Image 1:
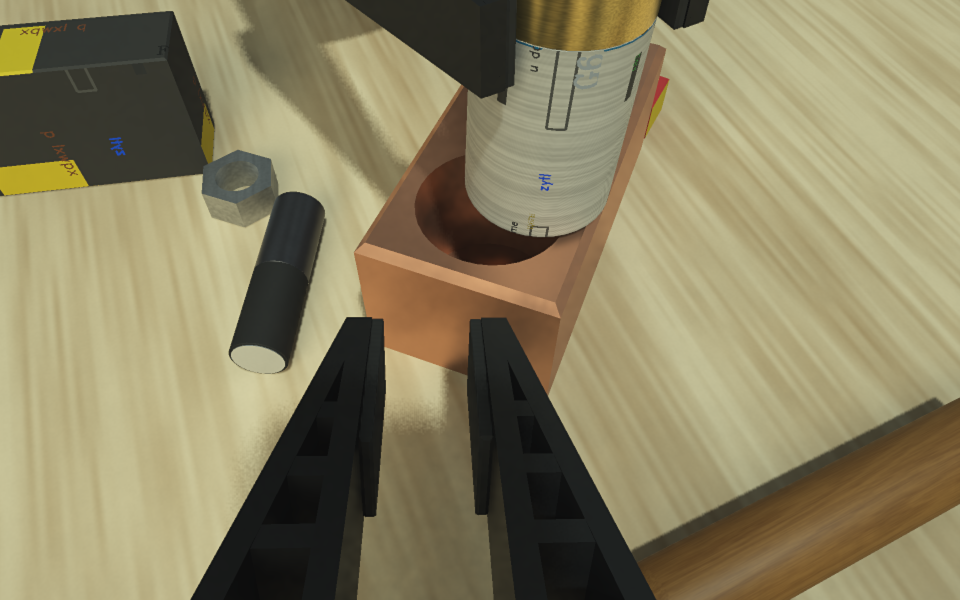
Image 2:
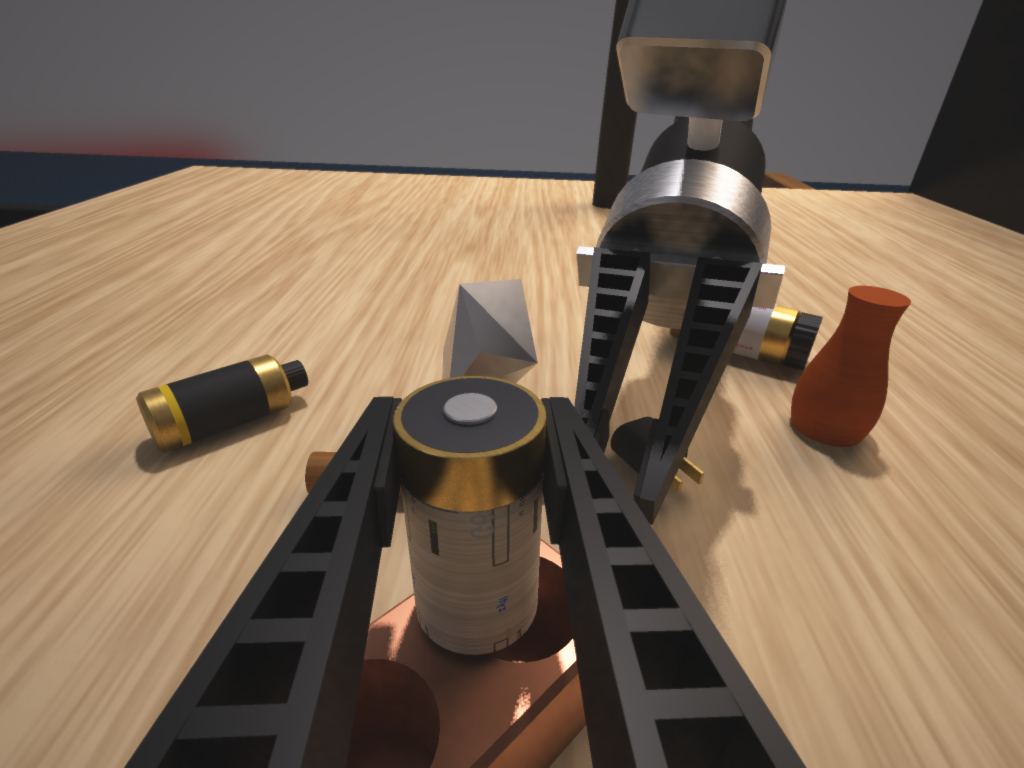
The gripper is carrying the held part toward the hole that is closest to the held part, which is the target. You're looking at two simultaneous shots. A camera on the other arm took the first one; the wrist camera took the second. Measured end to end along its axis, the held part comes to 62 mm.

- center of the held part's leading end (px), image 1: (536, 182)
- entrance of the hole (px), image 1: (491, 205)
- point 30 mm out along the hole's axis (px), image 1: (495, 97)
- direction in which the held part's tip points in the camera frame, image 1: [-0.04, 0.57, 0.82]
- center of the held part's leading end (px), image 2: (477, 599)
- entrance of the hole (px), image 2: (519, 602)
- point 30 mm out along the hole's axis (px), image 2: (523, 523)
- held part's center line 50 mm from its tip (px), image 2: (471, 451)
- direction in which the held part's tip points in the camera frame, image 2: [-0.01, 0.87, 0.49]
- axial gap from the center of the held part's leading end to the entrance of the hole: 2 mm
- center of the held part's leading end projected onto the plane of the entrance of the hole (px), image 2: (477, 603)
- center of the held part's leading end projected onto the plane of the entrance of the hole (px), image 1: (536, 187)

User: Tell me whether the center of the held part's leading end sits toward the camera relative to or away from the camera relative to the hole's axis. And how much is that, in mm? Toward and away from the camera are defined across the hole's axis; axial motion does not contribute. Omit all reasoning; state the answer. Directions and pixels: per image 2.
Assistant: toward, 1 mm

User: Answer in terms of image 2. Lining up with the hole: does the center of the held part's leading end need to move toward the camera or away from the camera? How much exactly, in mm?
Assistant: away, 1 mm

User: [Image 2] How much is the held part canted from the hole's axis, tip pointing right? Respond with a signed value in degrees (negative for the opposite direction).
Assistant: +1

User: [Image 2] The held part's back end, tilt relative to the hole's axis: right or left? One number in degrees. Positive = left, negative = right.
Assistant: +1

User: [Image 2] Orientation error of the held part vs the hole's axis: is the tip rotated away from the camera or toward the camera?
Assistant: toward

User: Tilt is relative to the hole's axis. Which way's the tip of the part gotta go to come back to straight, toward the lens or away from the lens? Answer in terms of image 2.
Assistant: Away

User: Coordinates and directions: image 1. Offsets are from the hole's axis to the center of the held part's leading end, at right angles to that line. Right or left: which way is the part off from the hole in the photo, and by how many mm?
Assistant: Right, 10 mm

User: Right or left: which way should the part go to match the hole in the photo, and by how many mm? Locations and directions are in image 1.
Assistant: Left, 10 mm
